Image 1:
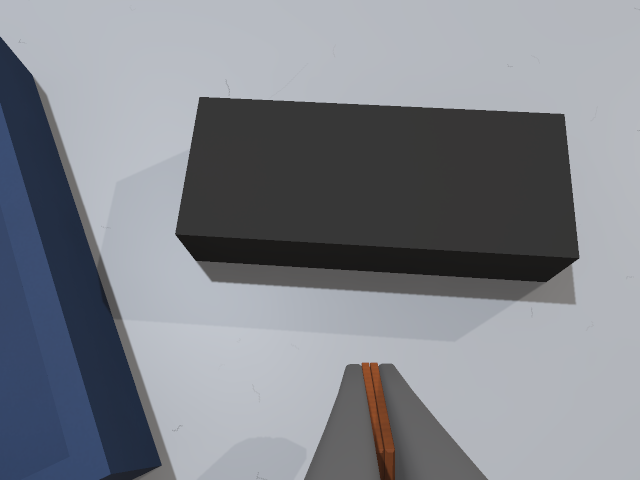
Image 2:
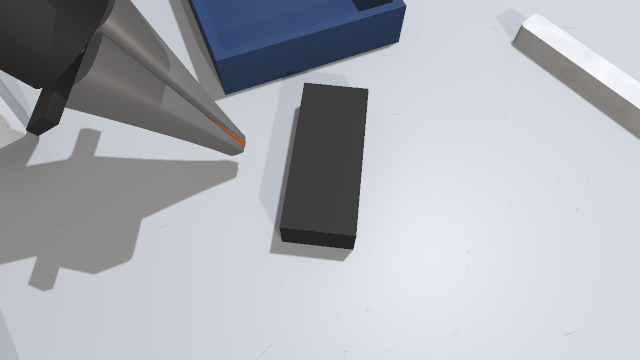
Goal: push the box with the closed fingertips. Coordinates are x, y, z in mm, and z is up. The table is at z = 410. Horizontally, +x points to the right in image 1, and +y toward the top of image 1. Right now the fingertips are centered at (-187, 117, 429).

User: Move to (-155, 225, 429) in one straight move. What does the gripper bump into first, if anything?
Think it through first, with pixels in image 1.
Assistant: Path of the gripper's tip: (369, 380) to (456, 44)
Height above the table: 19 mm to 19 mm
After 33 mm, a finger hits the box at (406, 247).
Answer: The box
